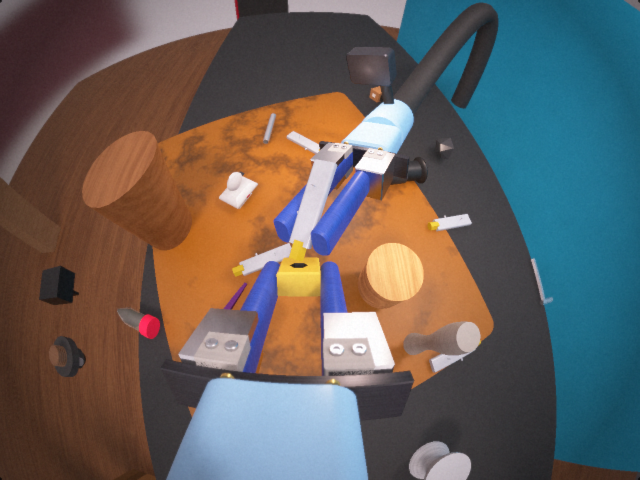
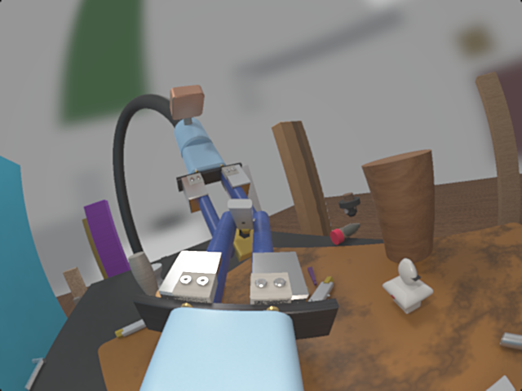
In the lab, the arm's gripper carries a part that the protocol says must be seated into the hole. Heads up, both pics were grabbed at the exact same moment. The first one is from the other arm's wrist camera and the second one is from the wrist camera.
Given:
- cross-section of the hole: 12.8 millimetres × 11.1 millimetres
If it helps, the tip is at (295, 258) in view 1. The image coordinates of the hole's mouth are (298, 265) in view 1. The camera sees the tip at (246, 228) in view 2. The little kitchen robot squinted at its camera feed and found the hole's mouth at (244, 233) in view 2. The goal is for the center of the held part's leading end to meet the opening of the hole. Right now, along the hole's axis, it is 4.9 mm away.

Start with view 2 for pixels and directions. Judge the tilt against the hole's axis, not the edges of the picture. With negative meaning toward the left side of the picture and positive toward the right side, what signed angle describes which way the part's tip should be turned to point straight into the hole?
-7°
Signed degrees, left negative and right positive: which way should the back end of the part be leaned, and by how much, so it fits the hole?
+7°
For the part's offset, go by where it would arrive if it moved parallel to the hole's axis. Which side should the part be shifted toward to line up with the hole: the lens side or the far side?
the lens side
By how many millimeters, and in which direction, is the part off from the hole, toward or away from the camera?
2 mm away from the camera
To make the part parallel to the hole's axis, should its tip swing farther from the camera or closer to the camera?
Closer
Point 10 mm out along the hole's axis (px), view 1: (298, 251)
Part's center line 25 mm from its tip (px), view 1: (306, 222)
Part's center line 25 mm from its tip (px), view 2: (244, 221)
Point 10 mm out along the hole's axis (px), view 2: (245, 228)
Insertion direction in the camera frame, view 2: [-0.20, 0.62, 0.76]
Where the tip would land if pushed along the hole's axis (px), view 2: (245, 231)
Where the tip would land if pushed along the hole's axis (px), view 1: (295, 265)
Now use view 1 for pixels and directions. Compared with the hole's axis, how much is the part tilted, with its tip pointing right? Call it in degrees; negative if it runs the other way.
-18
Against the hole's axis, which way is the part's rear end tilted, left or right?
Right
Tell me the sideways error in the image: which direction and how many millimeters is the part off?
Left, 2 mm
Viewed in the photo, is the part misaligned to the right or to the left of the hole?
Left
